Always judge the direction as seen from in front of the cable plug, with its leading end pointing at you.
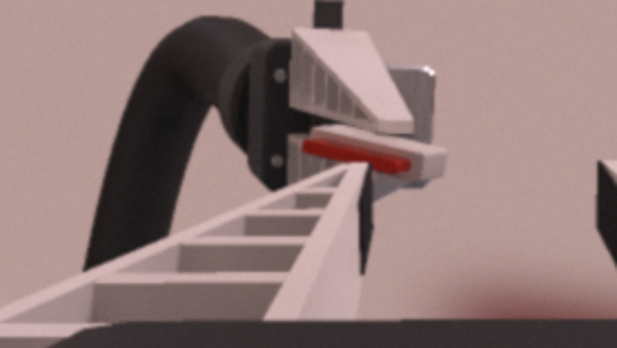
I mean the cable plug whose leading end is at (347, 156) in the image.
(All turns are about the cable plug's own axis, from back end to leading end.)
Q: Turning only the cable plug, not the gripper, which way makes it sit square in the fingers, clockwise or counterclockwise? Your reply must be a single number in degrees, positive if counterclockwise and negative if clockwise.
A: +7

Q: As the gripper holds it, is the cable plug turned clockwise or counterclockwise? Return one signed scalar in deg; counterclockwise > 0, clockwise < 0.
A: -7
